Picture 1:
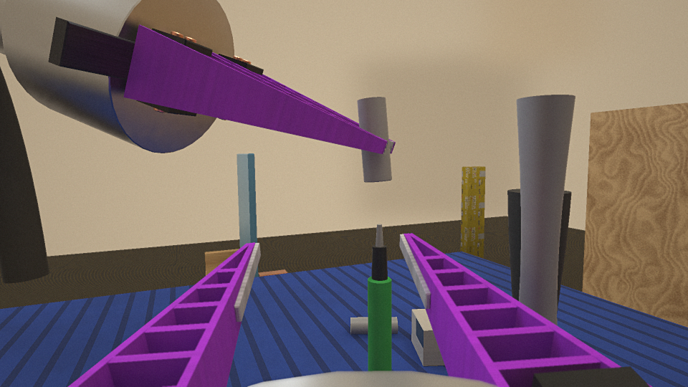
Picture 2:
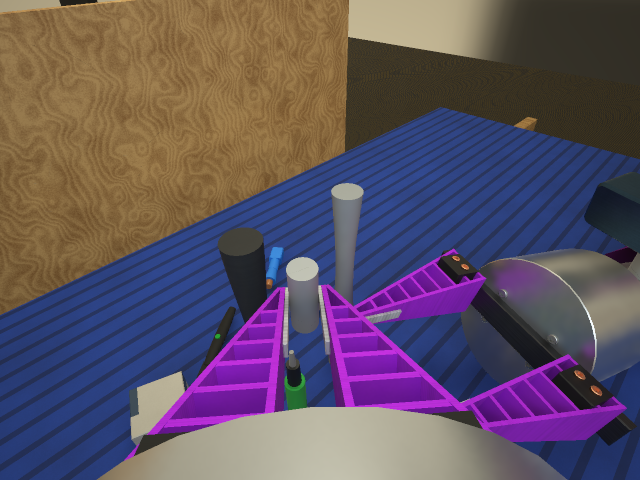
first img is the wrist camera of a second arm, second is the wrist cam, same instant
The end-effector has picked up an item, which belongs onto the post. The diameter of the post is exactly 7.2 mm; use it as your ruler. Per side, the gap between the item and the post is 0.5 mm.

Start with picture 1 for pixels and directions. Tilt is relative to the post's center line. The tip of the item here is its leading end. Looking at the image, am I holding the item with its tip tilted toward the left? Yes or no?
No

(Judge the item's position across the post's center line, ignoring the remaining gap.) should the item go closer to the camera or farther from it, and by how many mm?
farther from the camera, 7.1 mm
